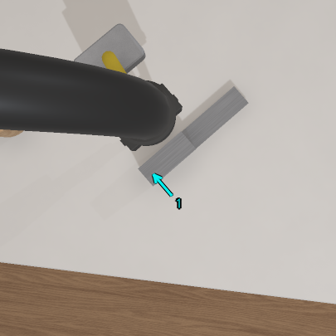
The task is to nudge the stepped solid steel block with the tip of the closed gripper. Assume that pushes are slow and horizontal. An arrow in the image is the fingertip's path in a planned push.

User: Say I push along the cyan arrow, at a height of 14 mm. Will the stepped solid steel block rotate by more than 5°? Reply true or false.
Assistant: true
